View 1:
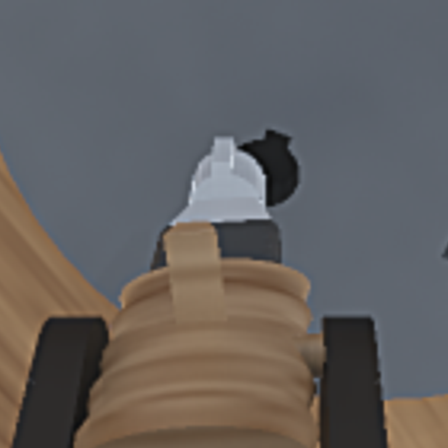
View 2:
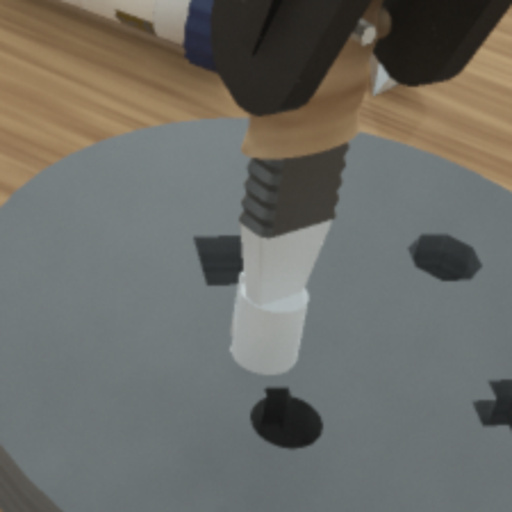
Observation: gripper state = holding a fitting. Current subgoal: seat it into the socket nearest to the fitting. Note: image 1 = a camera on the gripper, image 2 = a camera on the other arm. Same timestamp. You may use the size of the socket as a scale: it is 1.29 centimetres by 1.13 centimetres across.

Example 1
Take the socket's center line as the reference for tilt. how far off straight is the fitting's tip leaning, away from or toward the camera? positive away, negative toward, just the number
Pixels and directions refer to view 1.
+7°
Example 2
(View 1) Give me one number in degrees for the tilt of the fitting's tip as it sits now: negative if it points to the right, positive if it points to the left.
+2°
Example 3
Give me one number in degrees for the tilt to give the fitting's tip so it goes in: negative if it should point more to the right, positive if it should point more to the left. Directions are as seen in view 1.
-2°
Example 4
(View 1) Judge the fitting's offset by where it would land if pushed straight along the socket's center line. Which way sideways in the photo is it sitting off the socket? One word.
left
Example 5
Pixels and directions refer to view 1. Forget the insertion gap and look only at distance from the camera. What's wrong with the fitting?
Too close to the camera.
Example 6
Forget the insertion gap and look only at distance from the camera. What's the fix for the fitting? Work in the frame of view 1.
Move it away from the camera.
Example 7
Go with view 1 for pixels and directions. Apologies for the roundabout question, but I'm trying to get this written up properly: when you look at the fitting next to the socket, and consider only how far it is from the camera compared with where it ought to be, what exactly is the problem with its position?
It's too close to the camera
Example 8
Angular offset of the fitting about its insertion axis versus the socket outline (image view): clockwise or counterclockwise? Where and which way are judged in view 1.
counterclockwise
